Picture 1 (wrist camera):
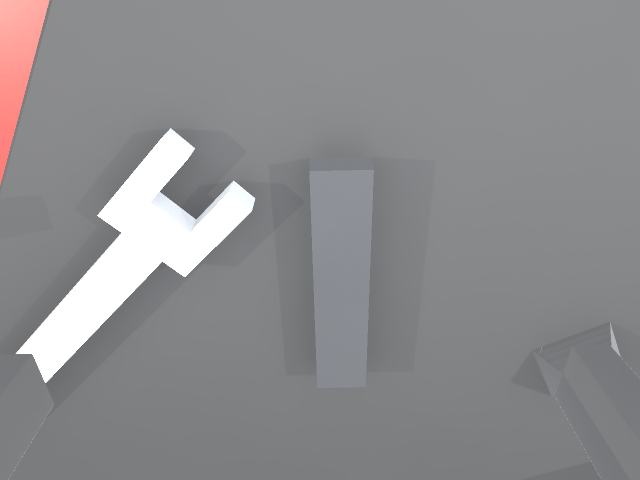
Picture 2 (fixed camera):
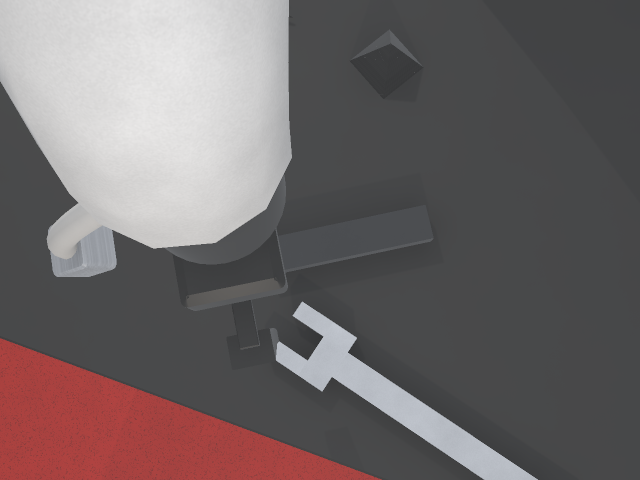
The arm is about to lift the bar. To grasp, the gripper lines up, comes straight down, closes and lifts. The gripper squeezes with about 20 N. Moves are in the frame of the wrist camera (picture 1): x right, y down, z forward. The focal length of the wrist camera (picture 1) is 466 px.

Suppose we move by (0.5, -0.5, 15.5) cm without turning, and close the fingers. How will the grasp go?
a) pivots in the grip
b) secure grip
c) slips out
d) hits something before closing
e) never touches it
b

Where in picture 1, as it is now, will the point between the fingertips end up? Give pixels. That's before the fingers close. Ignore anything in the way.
(323, 284)

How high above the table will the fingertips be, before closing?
0.7 cm
